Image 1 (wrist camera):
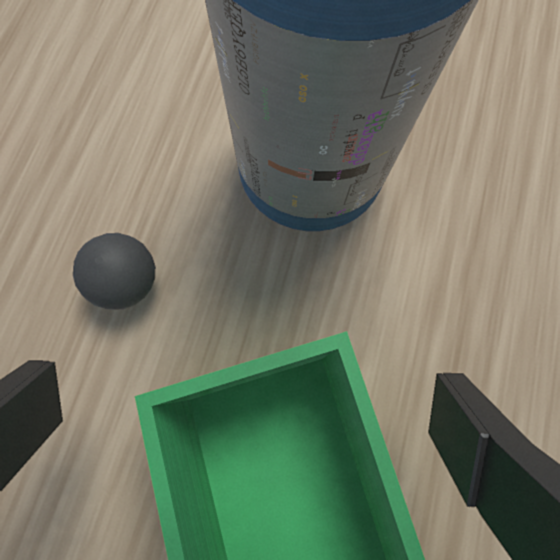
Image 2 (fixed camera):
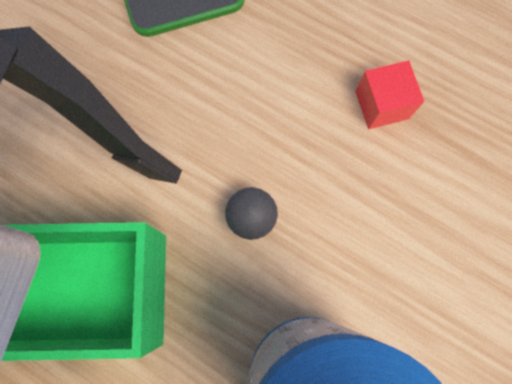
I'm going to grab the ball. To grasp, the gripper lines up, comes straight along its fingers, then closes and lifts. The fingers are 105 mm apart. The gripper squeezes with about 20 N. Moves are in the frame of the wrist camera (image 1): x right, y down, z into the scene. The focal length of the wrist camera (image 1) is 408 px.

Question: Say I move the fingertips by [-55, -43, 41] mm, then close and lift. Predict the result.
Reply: It's held firmly, and lifts cleanly.

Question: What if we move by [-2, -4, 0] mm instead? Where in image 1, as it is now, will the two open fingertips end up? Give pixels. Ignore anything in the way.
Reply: [53, 375] and [424, 387]
